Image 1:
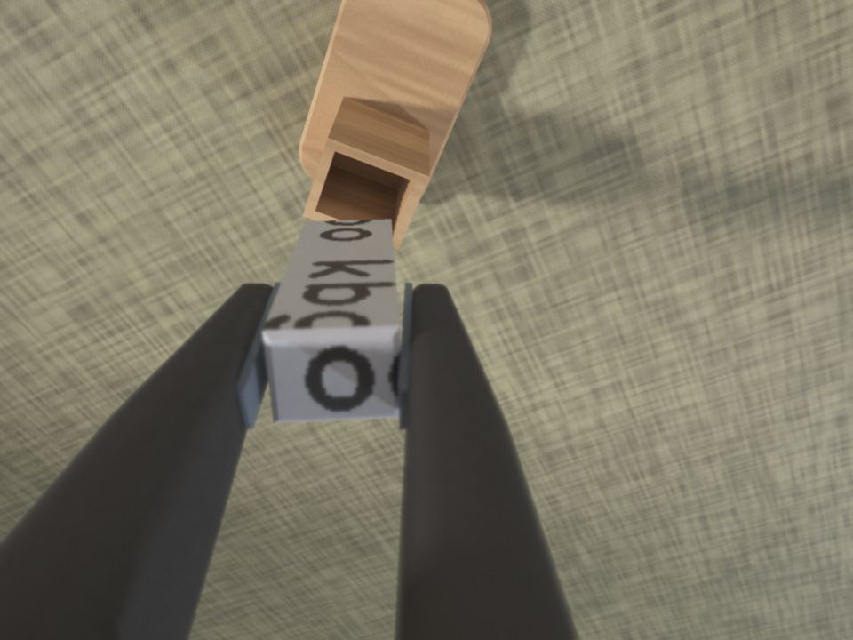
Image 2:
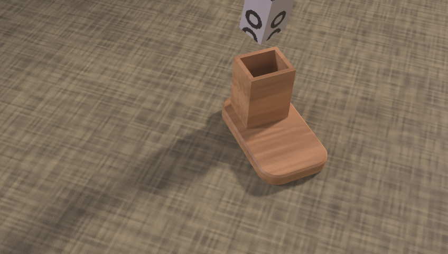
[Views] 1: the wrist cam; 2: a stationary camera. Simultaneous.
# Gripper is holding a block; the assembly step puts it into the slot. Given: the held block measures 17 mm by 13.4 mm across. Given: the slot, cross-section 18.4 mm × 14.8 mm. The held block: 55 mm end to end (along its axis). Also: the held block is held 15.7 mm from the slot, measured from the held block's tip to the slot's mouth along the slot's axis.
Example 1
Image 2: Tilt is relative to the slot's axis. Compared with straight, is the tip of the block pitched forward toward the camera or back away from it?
The tip is pitched back away from the camera.

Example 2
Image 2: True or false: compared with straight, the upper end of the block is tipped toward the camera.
True

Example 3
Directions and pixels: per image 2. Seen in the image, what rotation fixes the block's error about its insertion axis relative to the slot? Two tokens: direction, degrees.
clockwise 22

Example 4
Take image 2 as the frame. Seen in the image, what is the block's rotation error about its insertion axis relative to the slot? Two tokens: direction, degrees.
anticlockwise 22

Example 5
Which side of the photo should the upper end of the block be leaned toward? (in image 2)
The left.

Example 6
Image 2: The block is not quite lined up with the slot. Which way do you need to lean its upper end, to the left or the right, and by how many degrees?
To the left, 6°

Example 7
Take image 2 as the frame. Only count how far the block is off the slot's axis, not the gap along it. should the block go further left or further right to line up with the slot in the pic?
further right

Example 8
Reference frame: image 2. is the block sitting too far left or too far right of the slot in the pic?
too far left

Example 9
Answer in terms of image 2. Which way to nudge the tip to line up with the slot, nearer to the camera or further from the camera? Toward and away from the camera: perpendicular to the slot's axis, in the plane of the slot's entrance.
nearer

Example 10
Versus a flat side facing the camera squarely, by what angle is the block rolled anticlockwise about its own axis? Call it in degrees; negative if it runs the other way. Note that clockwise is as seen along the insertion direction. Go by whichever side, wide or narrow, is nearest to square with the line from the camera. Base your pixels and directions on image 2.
-32
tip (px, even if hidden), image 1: (350, 251)
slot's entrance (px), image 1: (364, 196)
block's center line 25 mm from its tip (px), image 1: (344, 295)
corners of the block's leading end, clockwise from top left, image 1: (310, 224), (386, 222), (388, 276), (315, 278)
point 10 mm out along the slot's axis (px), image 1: (360, 216)
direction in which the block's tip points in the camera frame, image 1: [-0.07, -0.39, 0.92]
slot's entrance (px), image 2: (264, 63)
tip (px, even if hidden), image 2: (262, 28)
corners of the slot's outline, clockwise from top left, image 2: (239, 58), (274, 49), (289, 68), (253, 77)
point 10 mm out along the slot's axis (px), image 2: (266, 45)
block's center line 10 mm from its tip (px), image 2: (266, 13)
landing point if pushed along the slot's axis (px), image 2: (259, 56)
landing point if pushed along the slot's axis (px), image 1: (357, 217)
